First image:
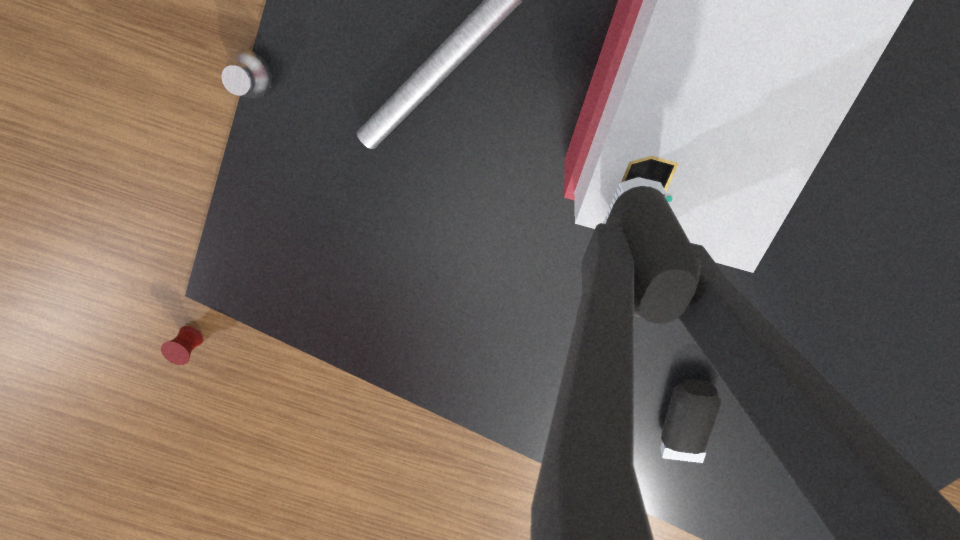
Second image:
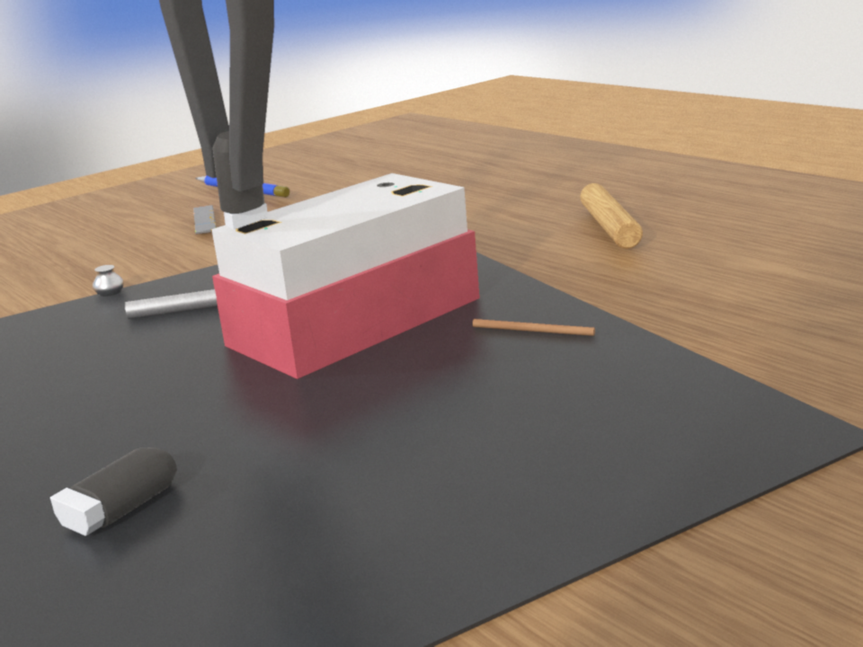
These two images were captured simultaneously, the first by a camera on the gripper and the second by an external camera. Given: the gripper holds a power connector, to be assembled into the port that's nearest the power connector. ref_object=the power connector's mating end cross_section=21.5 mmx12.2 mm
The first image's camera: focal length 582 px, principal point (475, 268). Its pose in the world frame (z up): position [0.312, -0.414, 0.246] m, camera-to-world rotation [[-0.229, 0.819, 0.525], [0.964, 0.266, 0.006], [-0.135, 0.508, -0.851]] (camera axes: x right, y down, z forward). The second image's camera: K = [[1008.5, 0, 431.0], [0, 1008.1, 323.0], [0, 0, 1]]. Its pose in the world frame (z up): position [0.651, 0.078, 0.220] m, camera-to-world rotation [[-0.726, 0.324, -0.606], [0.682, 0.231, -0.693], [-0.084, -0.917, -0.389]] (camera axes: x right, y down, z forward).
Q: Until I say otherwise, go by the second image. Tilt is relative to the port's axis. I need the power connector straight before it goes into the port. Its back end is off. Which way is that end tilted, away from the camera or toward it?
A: Toward the camera.
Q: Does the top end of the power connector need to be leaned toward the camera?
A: No
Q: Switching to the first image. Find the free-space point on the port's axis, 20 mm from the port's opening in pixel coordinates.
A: (649, 218)
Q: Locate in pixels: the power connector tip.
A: (628, 207)
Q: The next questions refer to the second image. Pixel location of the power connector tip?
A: (244, 220)
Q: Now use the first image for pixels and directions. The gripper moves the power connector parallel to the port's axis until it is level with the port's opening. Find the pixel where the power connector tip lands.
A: (627, 202)
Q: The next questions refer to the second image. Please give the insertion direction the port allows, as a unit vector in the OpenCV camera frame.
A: [0.08, 0.92, 0.39]
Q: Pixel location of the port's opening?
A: (256, 226)
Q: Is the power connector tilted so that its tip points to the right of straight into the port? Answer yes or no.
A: no
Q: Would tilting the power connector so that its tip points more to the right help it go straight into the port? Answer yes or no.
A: yes
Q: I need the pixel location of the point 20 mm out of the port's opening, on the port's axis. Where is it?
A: (250, 189)
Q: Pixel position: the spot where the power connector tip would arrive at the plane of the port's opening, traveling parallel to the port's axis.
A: (245, 227)
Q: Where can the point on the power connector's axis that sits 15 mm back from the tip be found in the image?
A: (241, 193)
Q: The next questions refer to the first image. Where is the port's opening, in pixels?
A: (641, 191)
